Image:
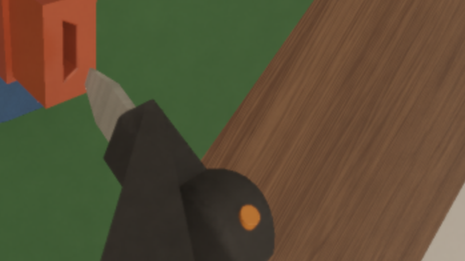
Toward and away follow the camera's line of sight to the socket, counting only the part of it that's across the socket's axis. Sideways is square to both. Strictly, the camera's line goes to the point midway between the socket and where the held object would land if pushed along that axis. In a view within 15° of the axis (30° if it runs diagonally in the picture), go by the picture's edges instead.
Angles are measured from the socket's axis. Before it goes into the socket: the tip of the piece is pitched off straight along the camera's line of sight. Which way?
Toward the lens
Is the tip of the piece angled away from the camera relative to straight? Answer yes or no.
no
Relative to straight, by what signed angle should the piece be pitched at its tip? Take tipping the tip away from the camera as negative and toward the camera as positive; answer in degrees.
-18°
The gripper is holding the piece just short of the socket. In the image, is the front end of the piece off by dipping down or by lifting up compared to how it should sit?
up
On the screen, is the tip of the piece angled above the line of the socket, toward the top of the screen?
Yes
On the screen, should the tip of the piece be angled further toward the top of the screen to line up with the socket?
No
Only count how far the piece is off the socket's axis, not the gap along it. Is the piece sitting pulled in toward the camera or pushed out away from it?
Pushed out away from the camera, 2 mm.
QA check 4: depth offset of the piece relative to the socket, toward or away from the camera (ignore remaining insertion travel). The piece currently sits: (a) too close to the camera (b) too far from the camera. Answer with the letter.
b
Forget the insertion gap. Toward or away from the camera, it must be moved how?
Toward the camera
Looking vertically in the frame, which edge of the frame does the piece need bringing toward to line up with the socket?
The top edge
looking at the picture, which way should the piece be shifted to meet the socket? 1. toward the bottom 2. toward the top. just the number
2
